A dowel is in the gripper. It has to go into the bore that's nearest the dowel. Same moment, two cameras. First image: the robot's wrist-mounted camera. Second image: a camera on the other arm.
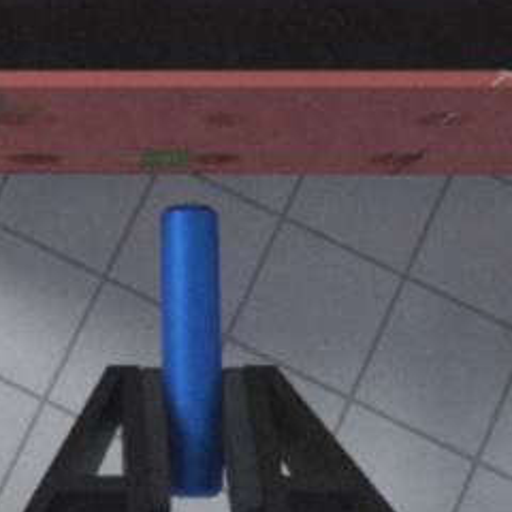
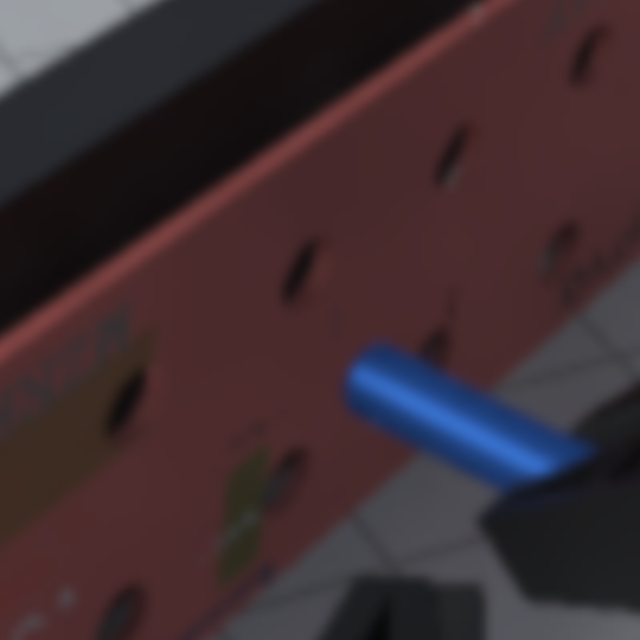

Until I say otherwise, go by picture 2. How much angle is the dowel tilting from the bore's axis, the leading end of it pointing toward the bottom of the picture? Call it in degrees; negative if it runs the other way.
0.0
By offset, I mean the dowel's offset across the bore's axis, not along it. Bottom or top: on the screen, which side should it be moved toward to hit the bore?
top
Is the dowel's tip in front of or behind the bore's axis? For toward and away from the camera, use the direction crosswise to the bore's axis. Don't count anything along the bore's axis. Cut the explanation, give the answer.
In front
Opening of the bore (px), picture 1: (236, 119)
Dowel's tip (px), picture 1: (189, 207)
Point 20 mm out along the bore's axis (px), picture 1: (240, 294)
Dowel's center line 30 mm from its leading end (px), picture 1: (193, 475)
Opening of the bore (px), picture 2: (306, 274)
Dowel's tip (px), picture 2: (359, 373)
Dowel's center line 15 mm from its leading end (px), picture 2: (506, 449)
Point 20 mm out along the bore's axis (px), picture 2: (497, 369)
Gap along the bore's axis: 9.8 mm
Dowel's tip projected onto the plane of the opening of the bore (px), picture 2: (268, 326)
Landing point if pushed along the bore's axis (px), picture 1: (187, 124)
